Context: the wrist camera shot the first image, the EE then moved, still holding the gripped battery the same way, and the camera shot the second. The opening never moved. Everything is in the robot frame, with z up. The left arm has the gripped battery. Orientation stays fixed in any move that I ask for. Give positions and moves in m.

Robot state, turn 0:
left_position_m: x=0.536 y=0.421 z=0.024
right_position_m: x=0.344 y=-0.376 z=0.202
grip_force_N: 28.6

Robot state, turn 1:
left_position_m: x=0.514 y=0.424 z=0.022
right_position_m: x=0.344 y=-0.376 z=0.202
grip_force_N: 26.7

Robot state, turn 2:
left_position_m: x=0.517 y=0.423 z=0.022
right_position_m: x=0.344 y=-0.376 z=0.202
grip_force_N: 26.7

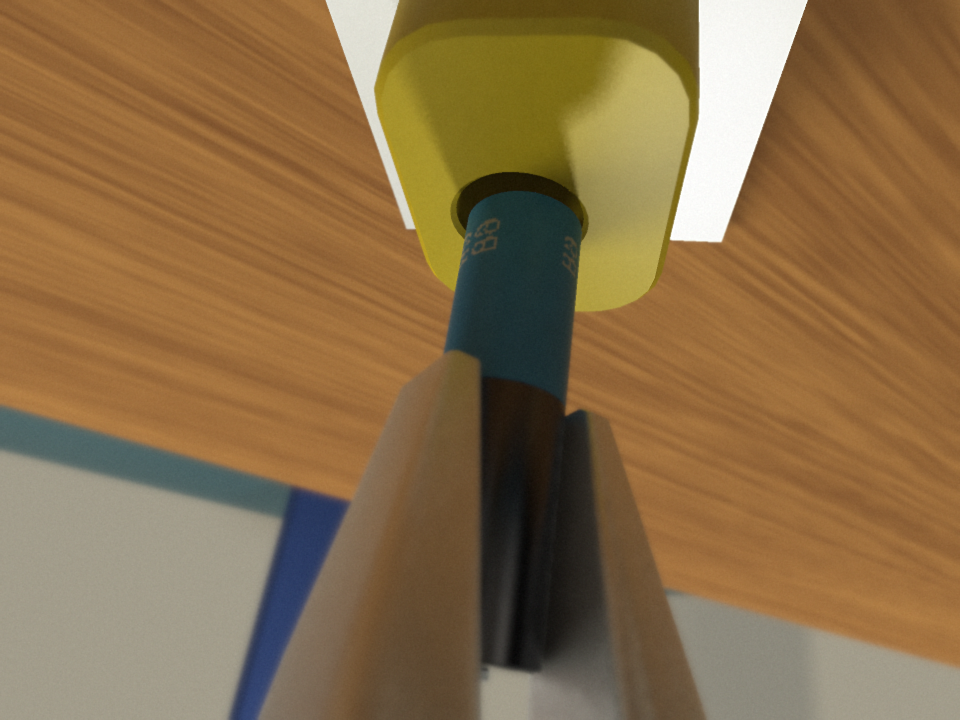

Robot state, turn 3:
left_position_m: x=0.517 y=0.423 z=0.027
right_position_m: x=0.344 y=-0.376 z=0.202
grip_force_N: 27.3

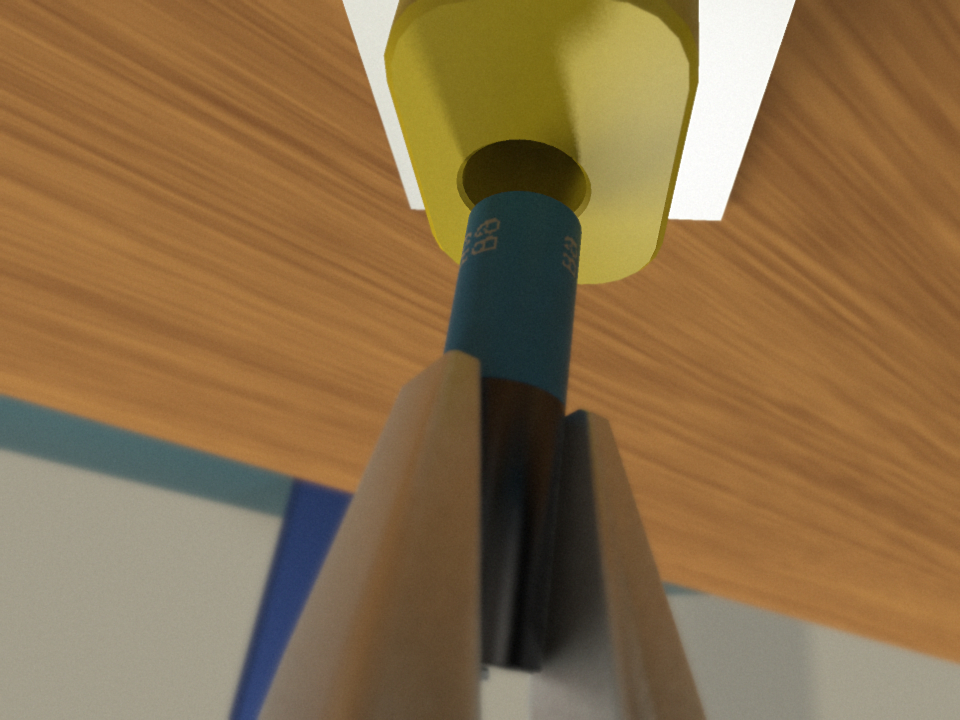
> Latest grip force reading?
27.3 N
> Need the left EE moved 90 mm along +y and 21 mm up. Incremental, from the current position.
x=0.000 y=0.090 z=0.021
